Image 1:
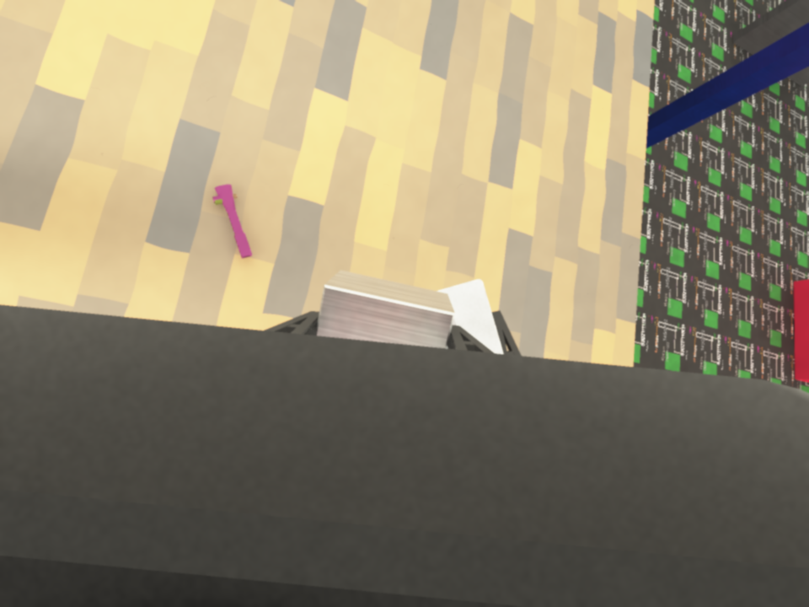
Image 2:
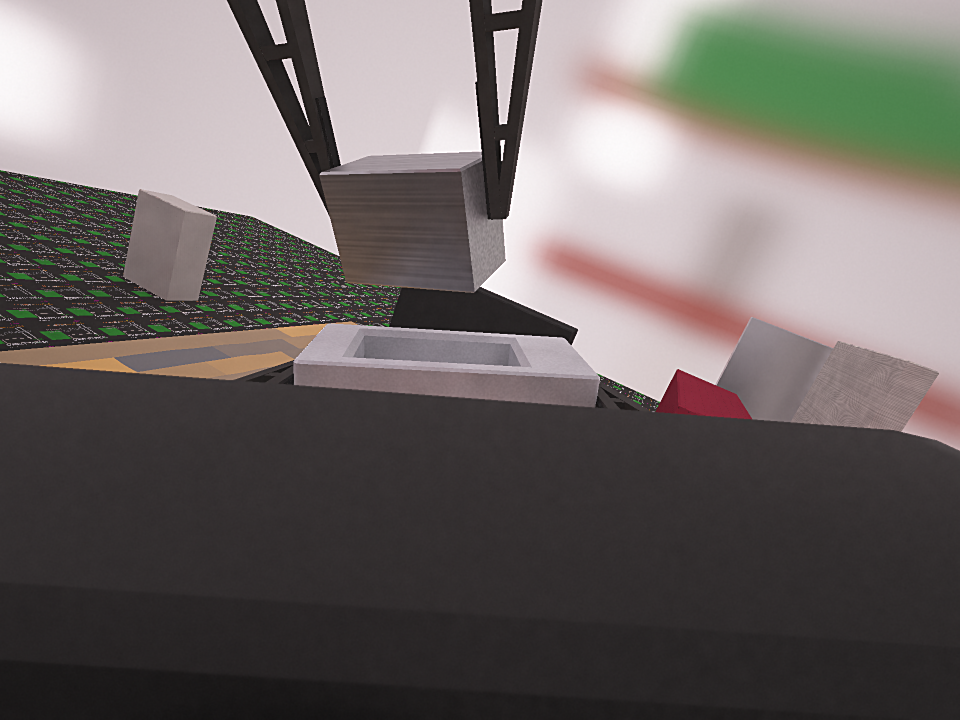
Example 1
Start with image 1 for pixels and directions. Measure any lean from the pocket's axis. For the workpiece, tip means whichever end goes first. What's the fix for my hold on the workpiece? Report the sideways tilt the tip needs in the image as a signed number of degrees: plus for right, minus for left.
-7°

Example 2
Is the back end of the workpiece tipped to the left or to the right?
left

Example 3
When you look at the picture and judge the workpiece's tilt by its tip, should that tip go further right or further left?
The tip should go further left.

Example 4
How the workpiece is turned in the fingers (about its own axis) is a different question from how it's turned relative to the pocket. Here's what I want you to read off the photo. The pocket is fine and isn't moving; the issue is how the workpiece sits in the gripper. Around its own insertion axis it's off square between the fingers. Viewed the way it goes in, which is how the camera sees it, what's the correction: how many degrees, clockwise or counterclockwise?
7 degrees counterclockwise

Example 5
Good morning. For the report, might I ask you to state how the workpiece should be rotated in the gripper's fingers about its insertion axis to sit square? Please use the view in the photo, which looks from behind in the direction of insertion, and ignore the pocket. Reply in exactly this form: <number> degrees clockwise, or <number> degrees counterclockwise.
7 degrees counterclockwise

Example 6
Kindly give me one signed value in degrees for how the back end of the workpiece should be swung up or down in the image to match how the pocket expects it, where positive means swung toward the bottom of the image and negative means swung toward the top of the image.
-15°

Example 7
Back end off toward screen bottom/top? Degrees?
Toward screen bottom, 15°

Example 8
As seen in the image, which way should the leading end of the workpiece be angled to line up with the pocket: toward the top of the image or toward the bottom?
bottom

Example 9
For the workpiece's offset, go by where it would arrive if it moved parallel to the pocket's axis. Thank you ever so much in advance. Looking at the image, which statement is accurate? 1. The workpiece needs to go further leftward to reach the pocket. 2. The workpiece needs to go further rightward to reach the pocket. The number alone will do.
2

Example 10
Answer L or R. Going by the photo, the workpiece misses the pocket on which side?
L

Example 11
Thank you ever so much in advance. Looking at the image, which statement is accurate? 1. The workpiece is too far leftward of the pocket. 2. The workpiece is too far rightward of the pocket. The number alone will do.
1

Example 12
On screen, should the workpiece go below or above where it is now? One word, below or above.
below

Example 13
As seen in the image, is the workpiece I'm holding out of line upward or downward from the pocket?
upward

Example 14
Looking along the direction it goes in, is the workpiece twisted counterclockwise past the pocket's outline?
No.

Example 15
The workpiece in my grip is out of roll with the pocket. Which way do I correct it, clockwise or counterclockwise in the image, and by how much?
Counterclockwise, by 28°.
